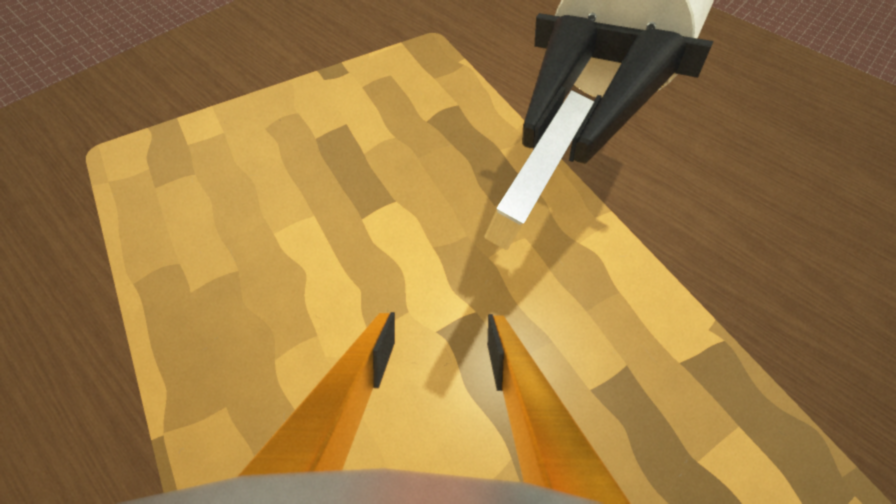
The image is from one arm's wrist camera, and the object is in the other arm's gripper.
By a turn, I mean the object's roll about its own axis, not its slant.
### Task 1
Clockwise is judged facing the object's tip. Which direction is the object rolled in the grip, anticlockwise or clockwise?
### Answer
clockwise

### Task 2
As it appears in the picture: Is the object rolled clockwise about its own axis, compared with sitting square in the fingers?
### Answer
yes

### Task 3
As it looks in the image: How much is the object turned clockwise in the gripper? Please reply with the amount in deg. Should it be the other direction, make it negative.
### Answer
16
